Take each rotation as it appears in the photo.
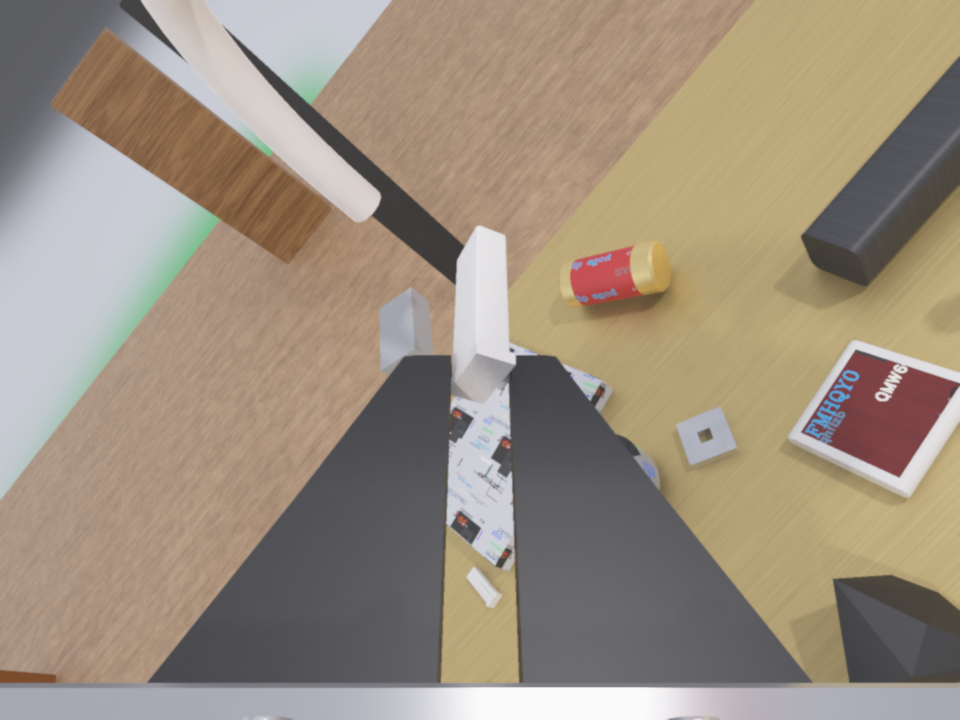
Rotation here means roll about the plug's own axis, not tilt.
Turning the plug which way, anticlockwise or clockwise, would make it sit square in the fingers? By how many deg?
25° anticlockwise

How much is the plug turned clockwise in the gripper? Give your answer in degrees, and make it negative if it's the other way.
25
